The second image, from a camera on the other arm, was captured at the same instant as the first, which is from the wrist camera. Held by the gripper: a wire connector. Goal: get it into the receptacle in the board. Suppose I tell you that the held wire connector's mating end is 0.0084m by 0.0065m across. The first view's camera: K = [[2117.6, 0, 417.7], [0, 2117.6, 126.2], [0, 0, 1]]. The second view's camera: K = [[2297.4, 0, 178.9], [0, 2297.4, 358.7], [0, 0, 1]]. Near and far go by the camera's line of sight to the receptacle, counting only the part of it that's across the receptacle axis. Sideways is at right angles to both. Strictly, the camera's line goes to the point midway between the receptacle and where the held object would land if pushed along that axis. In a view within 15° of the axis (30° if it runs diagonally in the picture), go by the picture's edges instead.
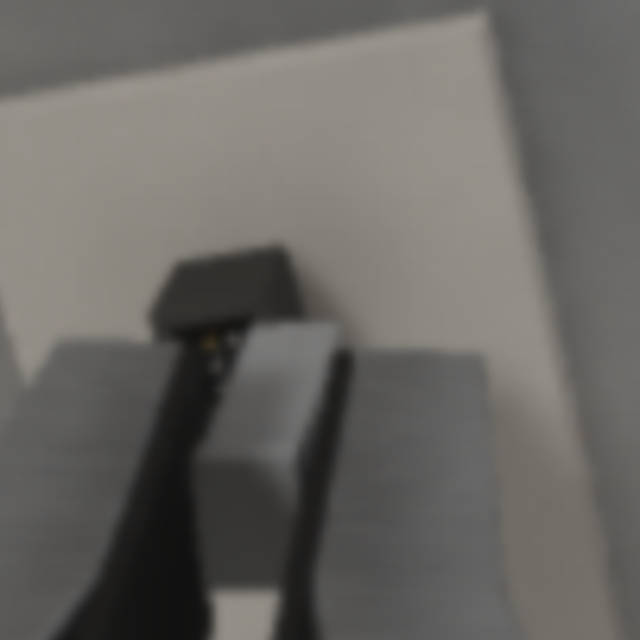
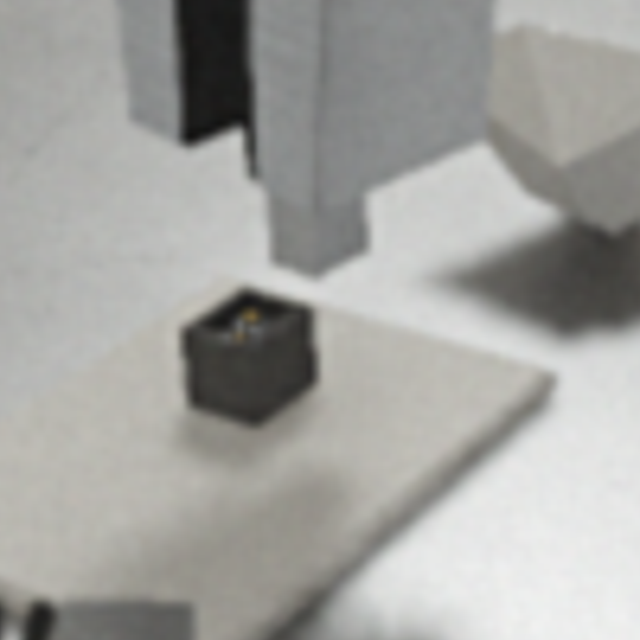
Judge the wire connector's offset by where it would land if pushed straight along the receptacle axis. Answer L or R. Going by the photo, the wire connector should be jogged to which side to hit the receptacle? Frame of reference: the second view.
L

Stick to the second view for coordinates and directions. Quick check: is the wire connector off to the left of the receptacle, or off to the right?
It's off to the right.

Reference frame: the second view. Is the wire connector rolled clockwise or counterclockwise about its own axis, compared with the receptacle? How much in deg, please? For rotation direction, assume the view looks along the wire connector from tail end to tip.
Clockwise, 8°

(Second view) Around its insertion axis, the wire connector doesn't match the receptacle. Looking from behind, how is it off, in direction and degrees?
Clockwise by 8°

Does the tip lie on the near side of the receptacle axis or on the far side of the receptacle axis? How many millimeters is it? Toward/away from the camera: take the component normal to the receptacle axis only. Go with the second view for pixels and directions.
Near side, 3 mm

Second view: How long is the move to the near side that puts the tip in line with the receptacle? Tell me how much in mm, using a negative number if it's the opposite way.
-3
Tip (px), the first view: [302, 373]
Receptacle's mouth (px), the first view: [223, 370]
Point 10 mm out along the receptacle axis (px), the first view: [197, 431]
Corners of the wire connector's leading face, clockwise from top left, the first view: [254, 323], [339, 321], [350, 422], [266, 423]
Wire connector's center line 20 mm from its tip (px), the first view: [254, 511]
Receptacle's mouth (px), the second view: [247, 315]
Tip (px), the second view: [320, 260]
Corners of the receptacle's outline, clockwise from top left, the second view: [196, 325], [246, 291], [297, 306], [248, 341]
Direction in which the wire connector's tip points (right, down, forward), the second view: [0.08, 0.87, 0.49]
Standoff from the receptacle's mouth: 8 mm
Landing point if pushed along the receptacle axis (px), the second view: [324, 325]
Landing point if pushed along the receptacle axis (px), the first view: [318, 327]

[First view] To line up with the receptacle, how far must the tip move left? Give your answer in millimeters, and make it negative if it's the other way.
6

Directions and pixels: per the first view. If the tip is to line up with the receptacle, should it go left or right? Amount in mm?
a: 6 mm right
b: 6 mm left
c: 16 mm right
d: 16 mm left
b

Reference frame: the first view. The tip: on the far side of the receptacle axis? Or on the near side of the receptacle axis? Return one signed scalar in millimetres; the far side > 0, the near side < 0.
-7
